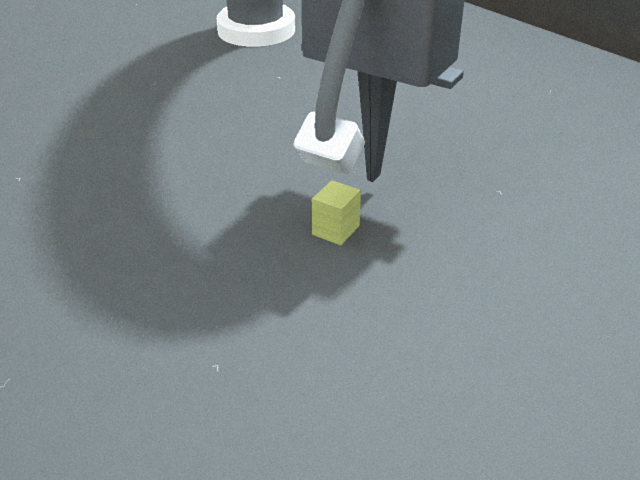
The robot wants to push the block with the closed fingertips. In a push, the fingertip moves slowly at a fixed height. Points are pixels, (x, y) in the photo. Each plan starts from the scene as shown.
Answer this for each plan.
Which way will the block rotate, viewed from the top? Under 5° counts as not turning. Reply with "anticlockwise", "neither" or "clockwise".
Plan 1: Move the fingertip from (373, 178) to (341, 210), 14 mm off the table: neither
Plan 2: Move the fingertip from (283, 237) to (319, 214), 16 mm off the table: clockwise
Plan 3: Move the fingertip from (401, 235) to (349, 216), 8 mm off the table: anticlockwise
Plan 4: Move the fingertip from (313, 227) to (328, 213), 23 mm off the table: neither
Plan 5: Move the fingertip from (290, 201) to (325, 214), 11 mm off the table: neither
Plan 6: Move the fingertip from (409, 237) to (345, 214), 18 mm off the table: neither
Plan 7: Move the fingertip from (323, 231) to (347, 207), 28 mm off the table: anticlockwise
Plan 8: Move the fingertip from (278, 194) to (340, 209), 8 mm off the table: clockwise
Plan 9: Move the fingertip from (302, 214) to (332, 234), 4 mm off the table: anticlockwise
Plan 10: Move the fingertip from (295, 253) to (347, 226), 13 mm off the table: anticlockwise
